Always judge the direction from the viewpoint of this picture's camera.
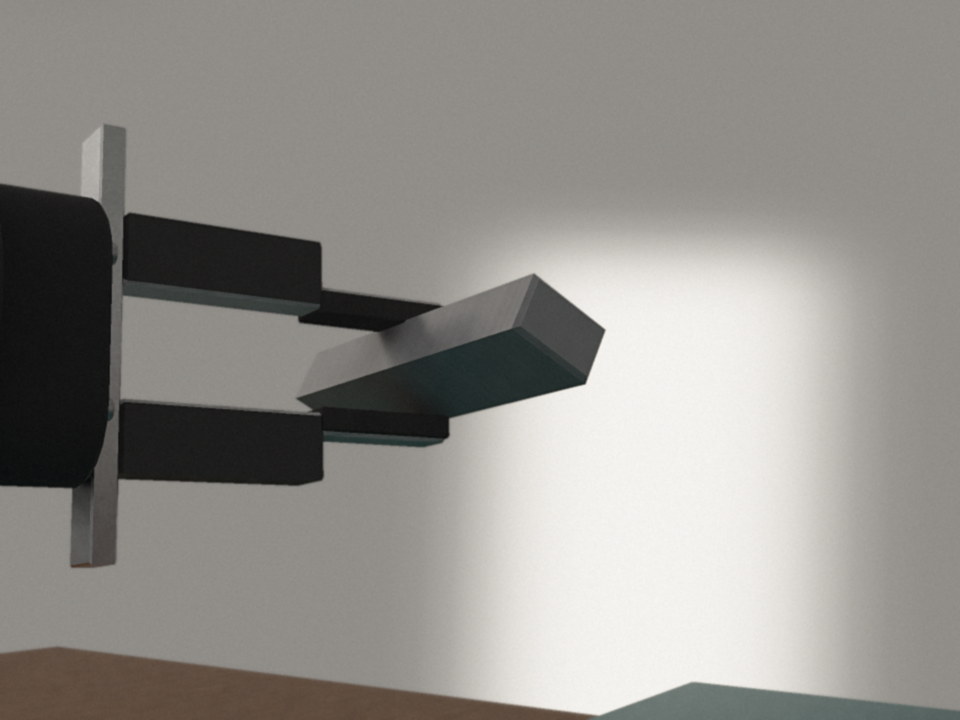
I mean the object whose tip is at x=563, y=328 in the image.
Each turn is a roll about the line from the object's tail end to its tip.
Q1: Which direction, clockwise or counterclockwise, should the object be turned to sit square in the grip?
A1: Counterclockwise
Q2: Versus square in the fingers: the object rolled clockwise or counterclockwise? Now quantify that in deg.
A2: Clockwise, 27 deg
